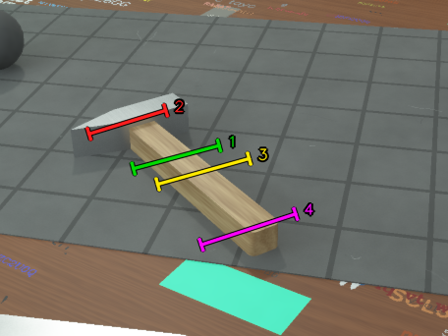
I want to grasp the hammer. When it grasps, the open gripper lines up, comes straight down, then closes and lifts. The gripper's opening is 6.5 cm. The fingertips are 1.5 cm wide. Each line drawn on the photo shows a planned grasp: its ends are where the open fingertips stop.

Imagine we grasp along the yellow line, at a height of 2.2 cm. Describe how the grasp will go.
The fingers miss it, and close on air.
